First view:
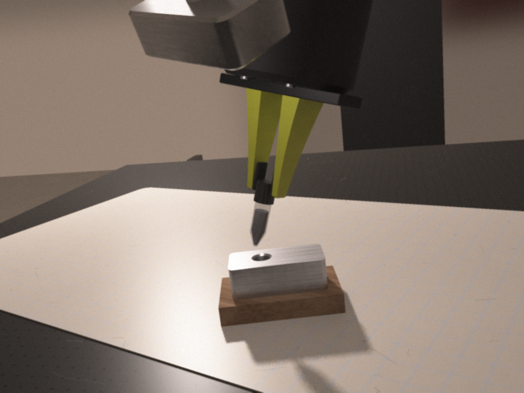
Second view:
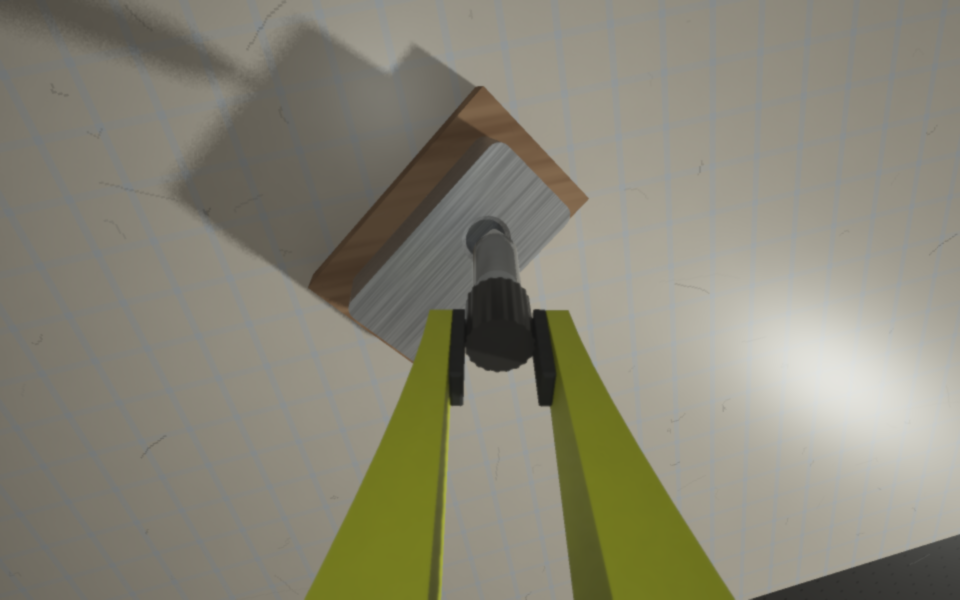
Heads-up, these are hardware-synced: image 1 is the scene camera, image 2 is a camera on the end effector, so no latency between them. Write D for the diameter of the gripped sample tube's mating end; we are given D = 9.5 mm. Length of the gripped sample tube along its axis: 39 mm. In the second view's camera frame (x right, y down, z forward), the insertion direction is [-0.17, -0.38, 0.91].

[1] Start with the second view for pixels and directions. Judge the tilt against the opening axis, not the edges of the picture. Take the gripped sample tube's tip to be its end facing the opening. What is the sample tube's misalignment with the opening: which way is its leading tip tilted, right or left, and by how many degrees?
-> Right, 9 degrees

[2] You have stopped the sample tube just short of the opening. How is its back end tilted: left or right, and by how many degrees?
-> Left, 9°
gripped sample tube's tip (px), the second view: (494, 233)
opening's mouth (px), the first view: (261, 257)
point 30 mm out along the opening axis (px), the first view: (255, 209)
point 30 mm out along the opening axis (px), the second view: (515, 281)
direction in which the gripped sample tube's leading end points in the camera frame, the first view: [-0.18, 0.96, 0.19]
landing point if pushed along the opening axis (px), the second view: (487, 225)
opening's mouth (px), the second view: (486, 240)
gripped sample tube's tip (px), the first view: (255, 246)
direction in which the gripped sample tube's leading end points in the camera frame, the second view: [0.00, -0.60, 0.80]

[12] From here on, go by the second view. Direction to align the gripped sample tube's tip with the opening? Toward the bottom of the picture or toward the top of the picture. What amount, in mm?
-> 3.9 mm down

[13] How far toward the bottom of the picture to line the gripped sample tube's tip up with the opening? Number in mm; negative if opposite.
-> 3.9
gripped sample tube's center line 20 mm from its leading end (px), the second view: (496, 282)
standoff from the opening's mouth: 8.4 mm

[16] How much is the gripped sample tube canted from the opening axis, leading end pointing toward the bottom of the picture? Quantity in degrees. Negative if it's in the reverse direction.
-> -14
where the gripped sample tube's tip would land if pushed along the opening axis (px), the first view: (256, 259)
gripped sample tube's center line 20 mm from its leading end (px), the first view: (261, 213)

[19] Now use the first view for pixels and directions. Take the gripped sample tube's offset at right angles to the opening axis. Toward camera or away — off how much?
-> 2.5 mm toward the camera.

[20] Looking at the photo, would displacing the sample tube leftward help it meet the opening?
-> No
